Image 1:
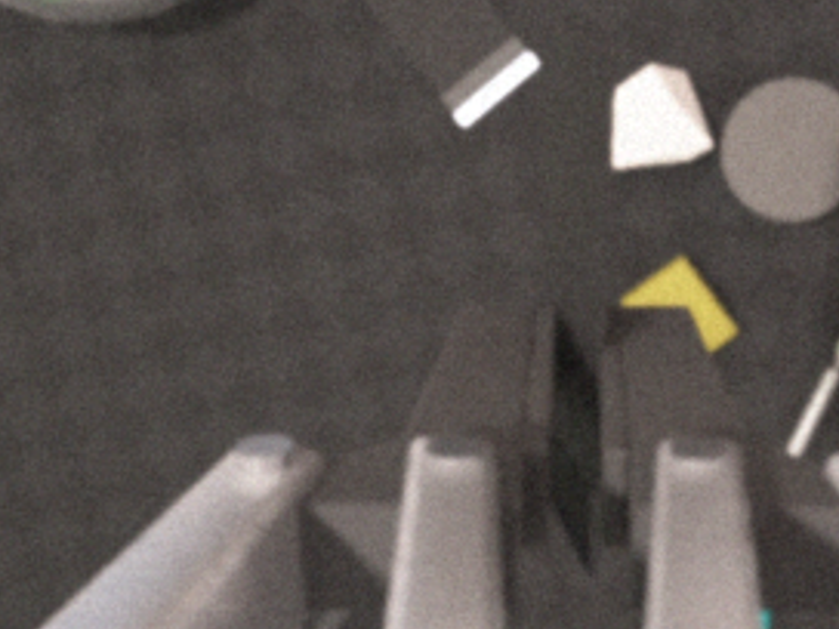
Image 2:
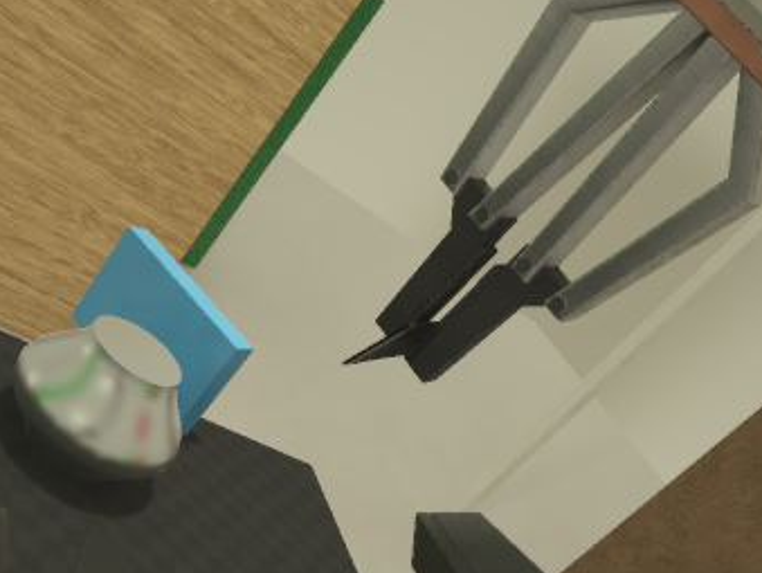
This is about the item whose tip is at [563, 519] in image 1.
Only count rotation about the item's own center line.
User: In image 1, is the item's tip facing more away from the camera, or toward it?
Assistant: away

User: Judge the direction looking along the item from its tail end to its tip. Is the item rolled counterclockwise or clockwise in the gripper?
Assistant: counterclockwise

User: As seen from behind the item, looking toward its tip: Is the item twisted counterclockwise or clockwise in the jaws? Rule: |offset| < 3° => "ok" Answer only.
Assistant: counterclockwise

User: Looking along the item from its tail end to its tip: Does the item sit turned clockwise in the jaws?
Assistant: no

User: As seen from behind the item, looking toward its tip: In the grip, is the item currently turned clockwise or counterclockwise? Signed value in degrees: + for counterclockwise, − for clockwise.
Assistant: +15
